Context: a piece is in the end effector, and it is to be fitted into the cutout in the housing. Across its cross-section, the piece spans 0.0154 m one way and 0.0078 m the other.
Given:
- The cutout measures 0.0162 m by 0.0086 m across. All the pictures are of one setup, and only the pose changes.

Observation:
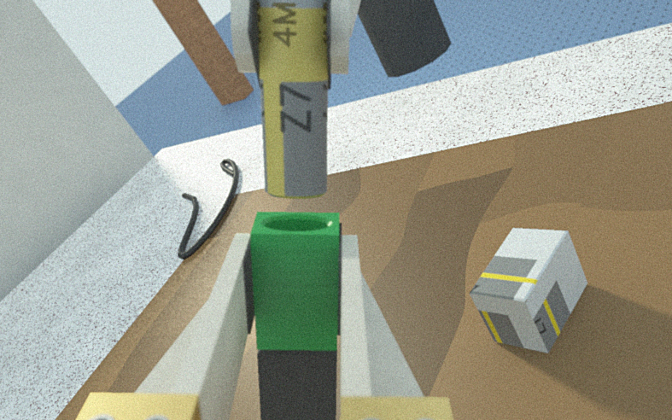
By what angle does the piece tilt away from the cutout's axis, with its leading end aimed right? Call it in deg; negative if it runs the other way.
0

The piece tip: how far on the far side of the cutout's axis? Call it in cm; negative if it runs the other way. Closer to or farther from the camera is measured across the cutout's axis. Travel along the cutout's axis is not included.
0.00

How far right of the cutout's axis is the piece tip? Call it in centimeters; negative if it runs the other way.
0.00

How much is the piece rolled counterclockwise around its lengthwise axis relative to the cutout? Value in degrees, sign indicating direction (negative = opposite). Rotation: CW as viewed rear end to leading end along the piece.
0

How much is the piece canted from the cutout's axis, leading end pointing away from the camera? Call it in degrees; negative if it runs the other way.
0

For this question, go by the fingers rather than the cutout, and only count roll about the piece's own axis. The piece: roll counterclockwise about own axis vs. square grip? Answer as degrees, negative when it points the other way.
0
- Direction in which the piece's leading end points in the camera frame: [-0.02, 0.89, 0.45]

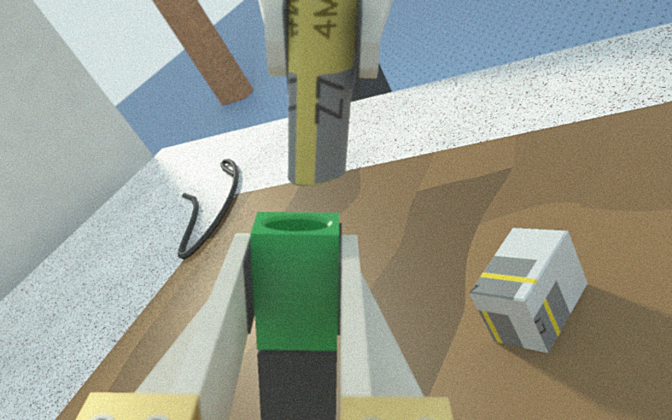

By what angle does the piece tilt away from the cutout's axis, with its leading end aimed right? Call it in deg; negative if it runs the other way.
-2

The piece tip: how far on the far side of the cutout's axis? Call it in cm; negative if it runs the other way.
0.10

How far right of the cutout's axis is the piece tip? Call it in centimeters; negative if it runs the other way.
0.52

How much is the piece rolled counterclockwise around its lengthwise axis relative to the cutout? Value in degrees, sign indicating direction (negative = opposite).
28

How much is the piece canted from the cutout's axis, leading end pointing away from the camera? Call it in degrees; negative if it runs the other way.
11

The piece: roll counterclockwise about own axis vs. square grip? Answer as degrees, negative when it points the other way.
27
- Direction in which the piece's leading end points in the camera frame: [-0.06, 0.79, 0.61]

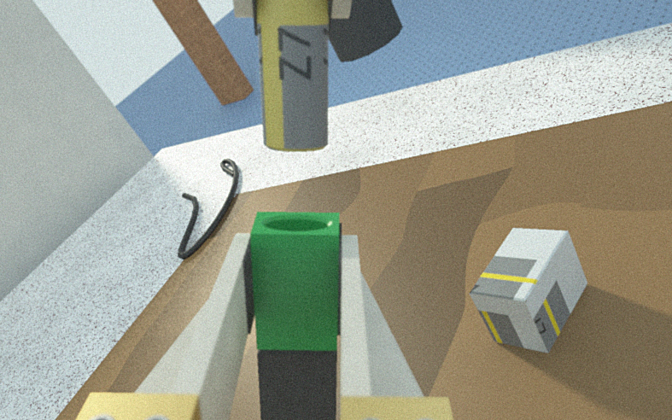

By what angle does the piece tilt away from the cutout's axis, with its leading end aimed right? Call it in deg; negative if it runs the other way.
0

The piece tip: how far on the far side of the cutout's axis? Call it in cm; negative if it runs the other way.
0.00

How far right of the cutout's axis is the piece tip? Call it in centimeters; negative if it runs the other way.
0.01

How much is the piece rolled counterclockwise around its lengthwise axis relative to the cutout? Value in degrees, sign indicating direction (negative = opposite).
0

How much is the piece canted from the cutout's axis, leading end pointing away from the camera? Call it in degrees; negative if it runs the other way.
0
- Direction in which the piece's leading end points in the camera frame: [-0.01, 0.89, 0.46]

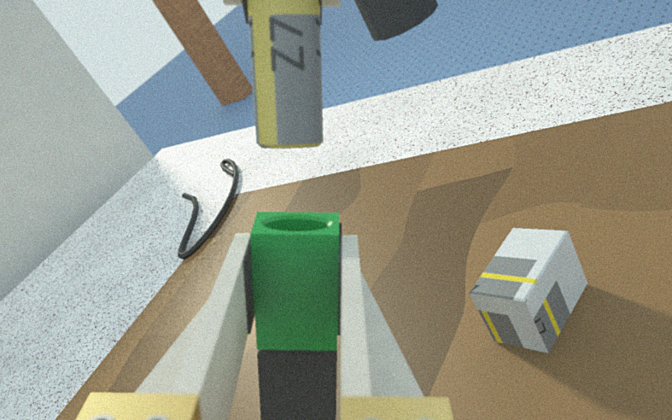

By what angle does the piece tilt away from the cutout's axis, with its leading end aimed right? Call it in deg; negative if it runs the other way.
1

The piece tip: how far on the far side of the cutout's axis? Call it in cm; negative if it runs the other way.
-0.55

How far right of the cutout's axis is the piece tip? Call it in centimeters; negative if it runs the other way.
-0.12

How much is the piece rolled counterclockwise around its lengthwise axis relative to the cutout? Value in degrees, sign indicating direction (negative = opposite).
1

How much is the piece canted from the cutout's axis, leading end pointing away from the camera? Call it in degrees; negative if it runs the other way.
-10
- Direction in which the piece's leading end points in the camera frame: [0.02, 0.95, 0.30]

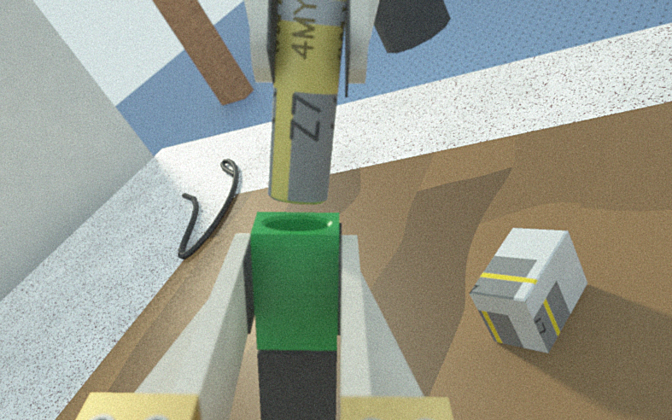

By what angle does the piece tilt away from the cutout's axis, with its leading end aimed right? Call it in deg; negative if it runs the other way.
-5

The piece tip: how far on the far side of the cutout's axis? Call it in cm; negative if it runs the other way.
0.53

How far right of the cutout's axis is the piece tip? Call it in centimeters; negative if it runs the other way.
0.03

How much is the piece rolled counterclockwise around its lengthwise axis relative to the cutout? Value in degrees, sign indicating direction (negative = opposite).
1

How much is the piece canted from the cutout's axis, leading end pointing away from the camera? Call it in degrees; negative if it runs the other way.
-1

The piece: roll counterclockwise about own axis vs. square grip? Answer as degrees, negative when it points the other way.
1
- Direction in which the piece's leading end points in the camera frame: [-0.10, 0.90, 0.43]

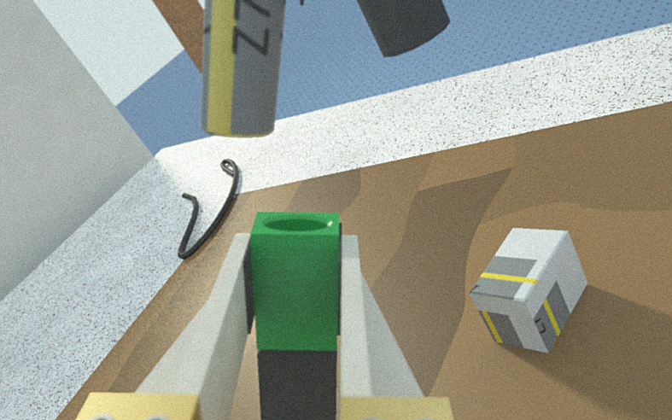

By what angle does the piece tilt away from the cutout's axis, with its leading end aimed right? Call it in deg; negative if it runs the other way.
-7

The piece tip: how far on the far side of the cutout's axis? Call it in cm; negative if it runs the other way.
-1.55

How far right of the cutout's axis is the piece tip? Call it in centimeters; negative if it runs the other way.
-1.25

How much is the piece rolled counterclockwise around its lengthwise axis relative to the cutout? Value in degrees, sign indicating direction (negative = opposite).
21

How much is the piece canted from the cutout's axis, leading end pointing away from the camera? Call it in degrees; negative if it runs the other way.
1
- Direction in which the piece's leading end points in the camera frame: [-0.14, 0.88, 0.46]

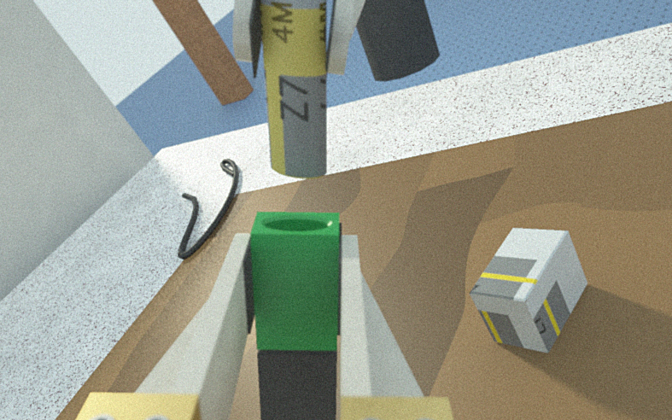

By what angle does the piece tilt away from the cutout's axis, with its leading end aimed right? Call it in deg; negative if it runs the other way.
1

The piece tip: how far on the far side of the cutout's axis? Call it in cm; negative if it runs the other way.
1.34

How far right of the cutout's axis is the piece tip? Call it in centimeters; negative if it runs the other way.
0.08

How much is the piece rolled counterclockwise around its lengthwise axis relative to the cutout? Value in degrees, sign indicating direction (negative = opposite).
-13

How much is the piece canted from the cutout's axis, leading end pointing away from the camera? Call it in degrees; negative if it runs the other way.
11

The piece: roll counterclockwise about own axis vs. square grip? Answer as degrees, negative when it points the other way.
-12
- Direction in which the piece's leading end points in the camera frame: [-0.01, 0.79, 0.61]

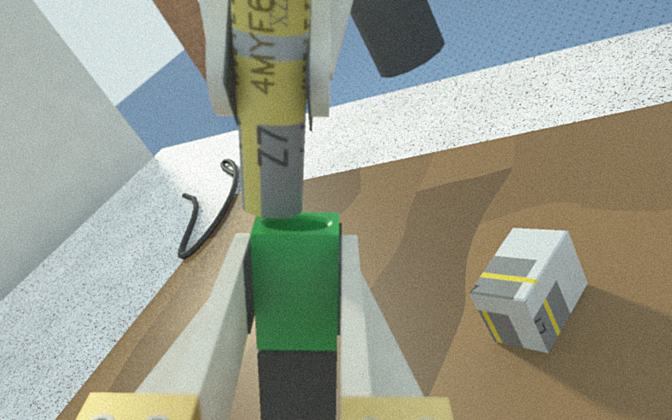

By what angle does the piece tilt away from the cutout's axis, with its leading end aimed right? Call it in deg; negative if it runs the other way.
-2

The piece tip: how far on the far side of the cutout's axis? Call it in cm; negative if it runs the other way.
0.39

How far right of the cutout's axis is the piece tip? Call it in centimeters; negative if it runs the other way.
-0.60

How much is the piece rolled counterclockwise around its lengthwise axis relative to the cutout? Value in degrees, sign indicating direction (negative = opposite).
0

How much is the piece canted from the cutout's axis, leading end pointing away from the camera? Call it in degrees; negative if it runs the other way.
18

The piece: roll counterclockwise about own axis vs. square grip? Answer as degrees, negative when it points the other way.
0
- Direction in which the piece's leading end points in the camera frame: [-0.07, 0.71, 0.70]
